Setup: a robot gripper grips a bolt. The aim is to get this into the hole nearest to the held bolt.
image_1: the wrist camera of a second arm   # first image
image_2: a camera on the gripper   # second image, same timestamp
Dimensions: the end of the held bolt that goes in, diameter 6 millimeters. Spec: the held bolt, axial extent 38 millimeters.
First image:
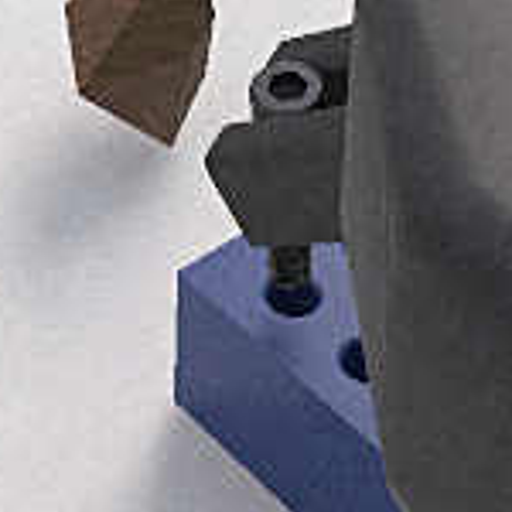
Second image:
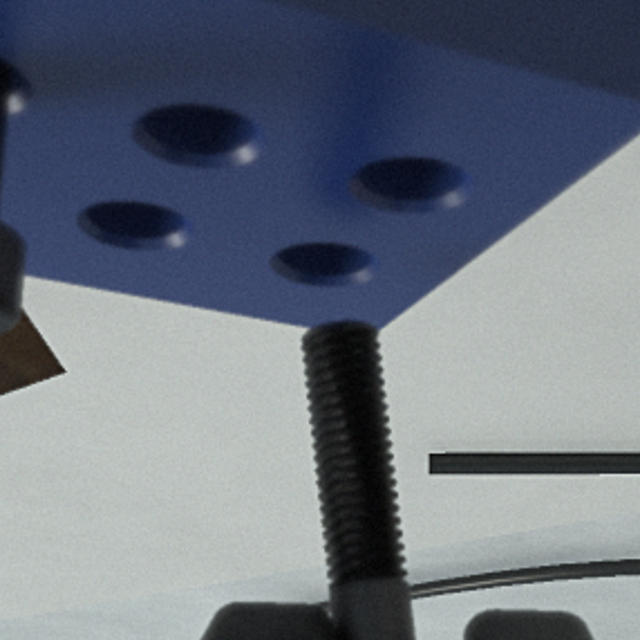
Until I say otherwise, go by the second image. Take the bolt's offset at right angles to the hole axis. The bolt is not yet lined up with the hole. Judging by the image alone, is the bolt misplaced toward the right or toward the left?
Toward the right

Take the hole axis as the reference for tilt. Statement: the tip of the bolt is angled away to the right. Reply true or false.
false

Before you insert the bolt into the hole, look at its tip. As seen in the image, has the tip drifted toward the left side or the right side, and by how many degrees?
The left side, 8 degrees

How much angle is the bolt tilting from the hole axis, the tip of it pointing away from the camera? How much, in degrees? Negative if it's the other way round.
0
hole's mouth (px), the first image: [292, 294]
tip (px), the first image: [290, 272]
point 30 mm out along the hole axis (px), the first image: [304, 129]
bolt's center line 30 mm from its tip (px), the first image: [288, 126]
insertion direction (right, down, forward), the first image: [0.02, 0.81, 0.58]
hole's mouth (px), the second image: [325, 265]
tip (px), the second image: [339, 334]
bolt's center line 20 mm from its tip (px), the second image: [369, 596]
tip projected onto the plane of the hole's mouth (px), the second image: [342, 266]
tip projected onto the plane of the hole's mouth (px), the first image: [288, 300]
